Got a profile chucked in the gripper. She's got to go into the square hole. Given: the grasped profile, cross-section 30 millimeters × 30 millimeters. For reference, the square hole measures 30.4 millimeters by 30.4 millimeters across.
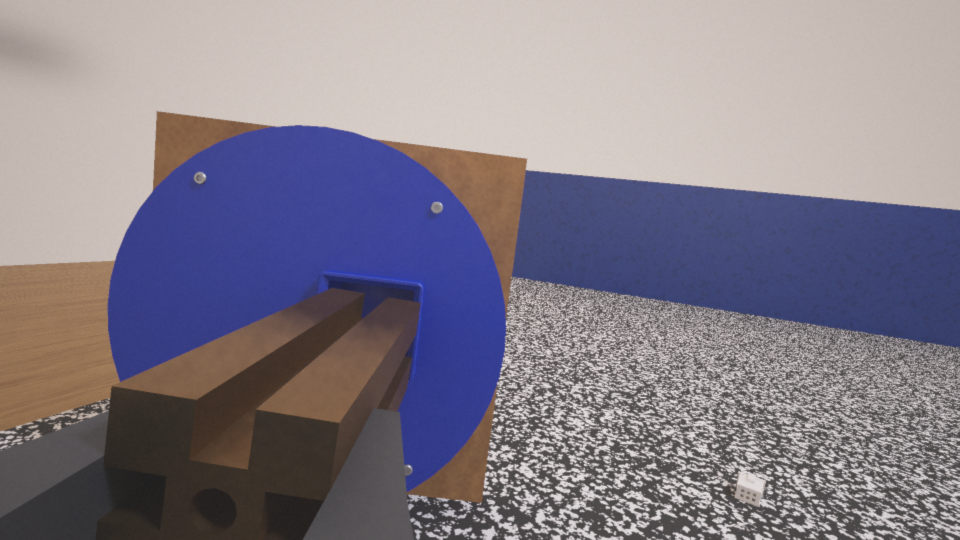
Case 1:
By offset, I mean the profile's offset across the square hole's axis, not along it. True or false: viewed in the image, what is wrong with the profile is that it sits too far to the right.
True
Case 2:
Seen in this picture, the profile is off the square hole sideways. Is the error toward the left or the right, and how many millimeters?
Toward the right, 2.9 mm
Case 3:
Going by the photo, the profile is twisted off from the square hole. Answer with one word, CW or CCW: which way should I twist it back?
CCW
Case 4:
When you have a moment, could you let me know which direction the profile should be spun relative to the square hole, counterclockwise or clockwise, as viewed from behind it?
Counterclockwise
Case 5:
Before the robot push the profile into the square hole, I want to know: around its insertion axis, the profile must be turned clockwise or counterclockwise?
Counterclockwise
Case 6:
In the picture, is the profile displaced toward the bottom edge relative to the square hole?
Yes
